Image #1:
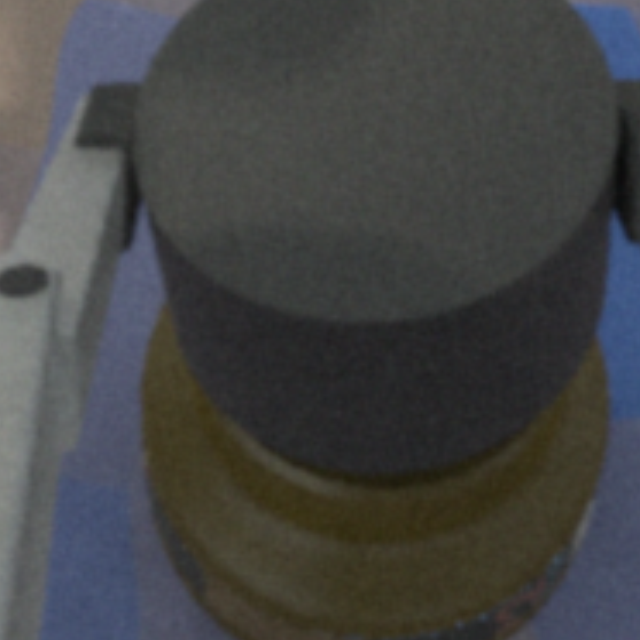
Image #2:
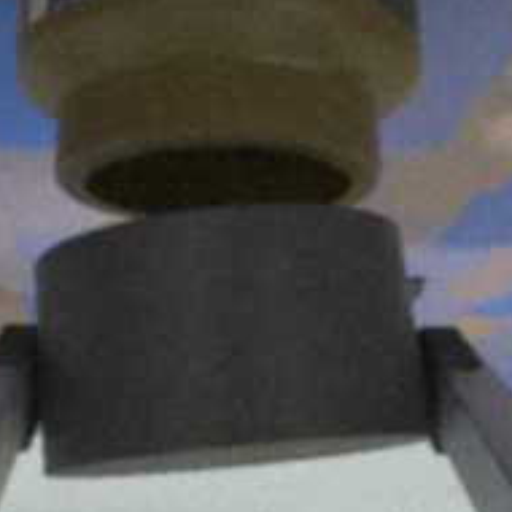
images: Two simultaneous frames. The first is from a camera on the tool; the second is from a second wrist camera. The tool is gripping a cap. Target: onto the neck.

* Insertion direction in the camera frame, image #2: [0.01, -0.94, 0.34]
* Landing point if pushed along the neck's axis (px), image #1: (383, 303)
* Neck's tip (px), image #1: (383, 302)
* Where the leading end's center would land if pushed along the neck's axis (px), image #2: (217, 187)
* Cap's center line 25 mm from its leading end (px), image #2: (235, 430)
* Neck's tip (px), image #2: (217, 187)
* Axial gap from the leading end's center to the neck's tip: 10 mm
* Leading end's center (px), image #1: (387, 256)
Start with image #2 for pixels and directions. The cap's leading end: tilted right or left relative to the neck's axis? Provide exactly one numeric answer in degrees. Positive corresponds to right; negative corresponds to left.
-6
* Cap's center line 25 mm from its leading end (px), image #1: (376, 122)
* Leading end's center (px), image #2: (217, 253)
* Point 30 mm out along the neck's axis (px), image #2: (217, 395)
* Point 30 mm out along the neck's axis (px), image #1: (396, 148)
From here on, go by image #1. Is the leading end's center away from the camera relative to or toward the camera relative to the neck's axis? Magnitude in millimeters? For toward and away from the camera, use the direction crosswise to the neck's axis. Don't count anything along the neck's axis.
0 mm
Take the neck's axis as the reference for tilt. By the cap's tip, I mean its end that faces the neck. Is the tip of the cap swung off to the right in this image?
Yes.
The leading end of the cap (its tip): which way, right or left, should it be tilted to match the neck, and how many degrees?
Left, 6°
